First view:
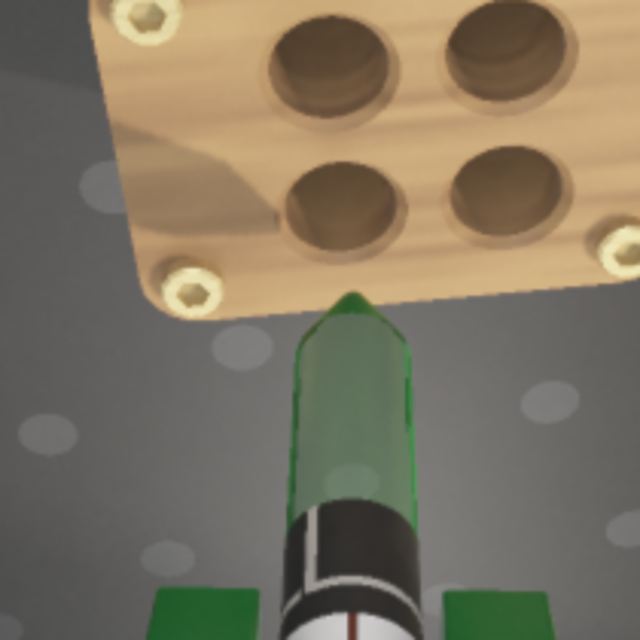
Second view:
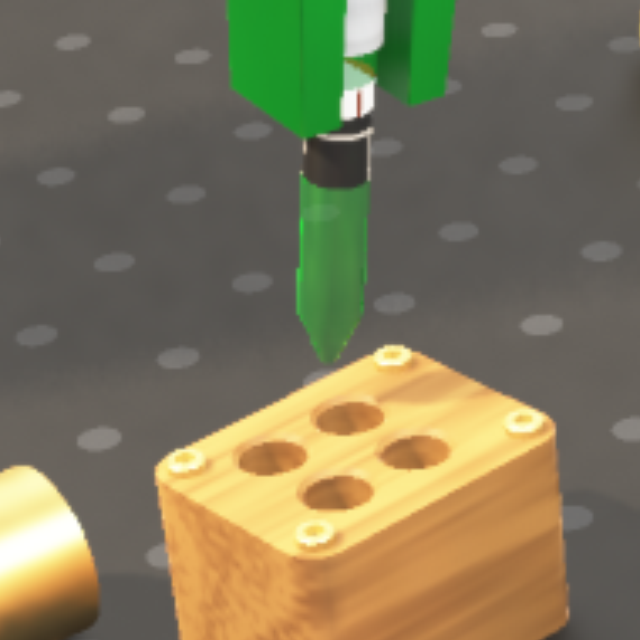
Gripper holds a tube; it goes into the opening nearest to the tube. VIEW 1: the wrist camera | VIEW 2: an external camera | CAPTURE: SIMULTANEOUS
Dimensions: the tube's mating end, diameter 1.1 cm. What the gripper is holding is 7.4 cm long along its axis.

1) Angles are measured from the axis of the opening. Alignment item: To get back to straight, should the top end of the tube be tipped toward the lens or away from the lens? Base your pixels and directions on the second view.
The top end should be tipped 4° away from the lens.
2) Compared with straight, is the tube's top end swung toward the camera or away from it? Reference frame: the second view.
The top end is swung toward the camera.
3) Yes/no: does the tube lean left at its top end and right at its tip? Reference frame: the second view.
no
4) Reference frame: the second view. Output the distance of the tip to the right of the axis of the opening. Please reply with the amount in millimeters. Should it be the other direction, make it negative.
-2.6
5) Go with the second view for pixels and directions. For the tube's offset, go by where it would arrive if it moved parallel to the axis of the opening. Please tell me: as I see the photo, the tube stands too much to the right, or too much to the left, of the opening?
Too much to the left
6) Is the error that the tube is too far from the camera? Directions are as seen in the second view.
Yes
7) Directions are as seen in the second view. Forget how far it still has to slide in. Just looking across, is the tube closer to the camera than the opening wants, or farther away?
farther away
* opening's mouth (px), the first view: [341, 213]
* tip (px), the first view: [353, 302]
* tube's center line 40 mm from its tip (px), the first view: [351, 578]
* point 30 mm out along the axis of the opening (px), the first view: [362, 420]
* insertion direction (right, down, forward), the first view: [-0.05, -0.67, 0.74]
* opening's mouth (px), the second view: [349, 414]
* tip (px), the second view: [328, 359]
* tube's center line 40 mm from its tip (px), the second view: [336, 154]
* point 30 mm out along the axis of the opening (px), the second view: [332, 260]
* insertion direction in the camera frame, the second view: [0.06, 0.84, 0.53]
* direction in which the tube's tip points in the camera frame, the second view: [-0.08, 0.81, 0.57]
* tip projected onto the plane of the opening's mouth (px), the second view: [333, 407]
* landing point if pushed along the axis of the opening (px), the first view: [346, 242]
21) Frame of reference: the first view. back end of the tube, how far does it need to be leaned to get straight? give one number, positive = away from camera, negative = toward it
+8°
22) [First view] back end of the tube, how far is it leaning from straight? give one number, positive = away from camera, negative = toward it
-8°
